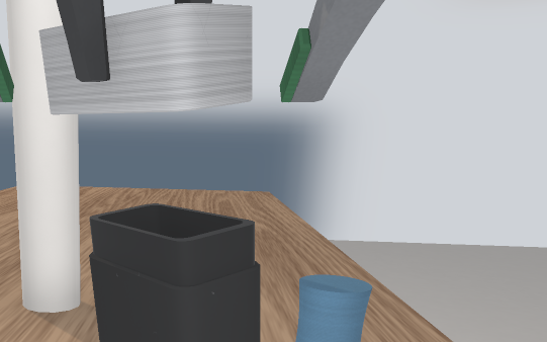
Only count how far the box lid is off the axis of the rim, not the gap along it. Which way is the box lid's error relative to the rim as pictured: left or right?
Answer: Left
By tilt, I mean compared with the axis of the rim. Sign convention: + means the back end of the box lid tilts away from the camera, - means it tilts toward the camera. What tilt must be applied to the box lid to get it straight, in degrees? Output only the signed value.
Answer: +2
